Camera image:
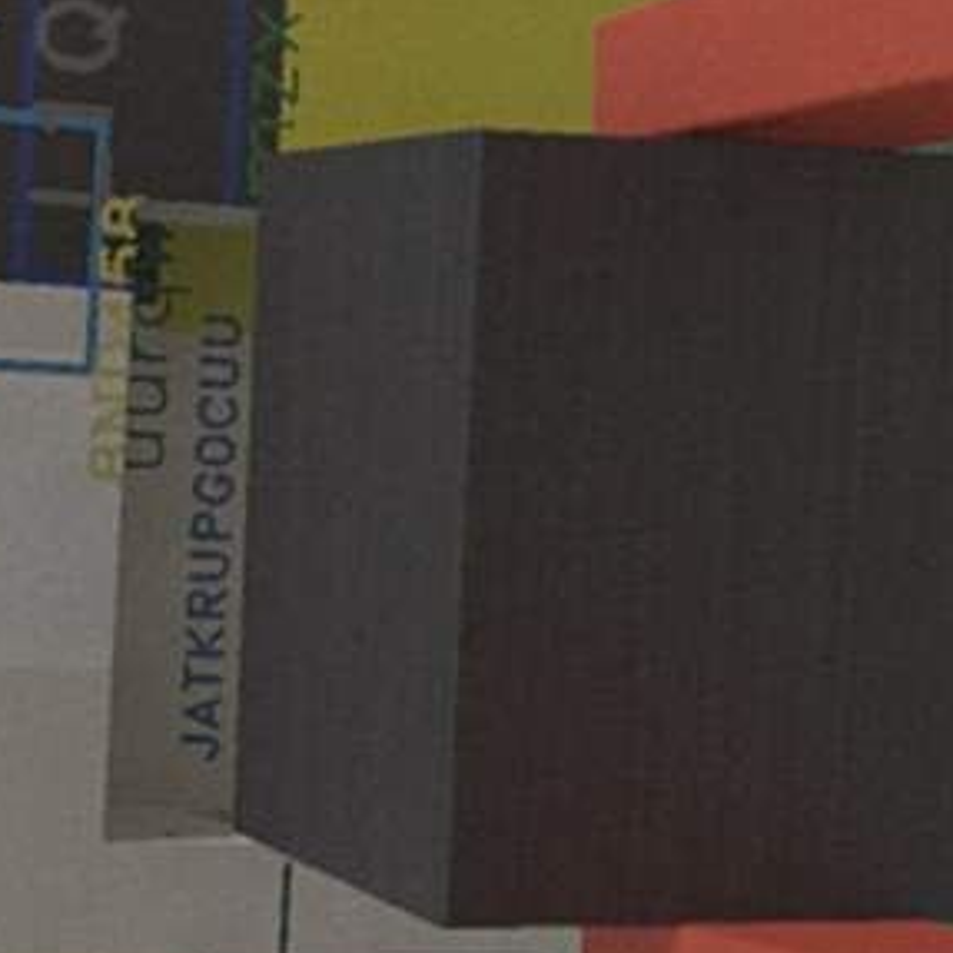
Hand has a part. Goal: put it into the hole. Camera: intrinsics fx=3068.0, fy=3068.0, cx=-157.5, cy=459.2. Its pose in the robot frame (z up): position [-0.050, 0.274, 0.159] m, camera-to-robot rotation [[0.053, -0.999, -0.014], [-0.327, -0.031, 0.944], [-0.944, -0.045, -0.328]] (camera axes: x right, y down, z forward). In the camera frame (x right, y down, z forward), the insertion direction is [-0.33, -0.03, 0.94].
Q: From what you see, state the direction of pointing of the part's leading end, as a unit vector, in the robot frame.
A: [0.02, 1.00, -0.09]

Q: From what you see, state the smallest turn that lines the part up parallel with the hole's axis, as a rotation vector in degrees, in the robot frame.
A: [5, 0, 1]

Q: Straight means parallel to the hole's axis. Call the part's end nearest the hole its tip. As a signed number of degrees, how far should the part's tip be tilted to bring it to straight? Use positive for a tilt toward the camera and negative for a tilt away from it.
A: +5°

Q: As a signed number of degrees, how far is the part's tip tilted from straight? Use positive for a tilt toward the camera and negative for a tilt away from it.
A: -5°

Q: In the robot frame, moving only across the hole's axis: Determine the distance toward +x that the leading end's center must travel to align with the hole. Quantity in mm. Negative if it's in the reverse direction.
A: -2

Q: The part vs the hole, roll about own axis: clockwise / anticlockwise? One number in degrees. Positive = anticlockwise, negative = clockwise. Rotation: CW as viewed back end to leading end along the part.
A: 1

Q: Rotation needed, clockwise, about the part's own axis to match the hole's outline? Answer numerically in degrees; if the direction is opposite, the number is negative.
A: 1

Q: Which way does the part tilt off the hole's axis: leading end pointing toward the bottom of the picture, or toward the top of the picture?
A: Up

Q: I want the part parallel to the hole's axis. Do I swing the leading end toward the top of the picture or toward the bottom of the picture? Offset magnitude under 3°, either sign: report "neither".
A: neither

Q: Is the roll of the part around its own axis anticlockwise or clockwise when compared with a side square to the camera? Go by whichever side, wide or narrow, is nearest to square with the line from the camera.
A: Anticlockwise

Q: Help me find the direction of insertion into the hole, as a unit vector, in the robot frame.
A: [0.00, 1.00, 0.00]
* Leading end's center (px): x=555, y=501
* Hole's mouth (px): x=404, y=533
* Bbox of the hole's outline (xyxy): [102, 199, 687, 845]
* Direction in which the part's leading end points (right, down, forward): [-0.24, -0.05, 0.97]
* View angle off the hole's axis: 30°
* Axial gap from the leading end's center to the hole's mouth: 15 mm
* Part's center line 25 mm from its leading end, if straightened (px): x=865, y=526
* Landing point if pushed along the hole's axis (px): x=408, y=490
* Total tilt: 6°
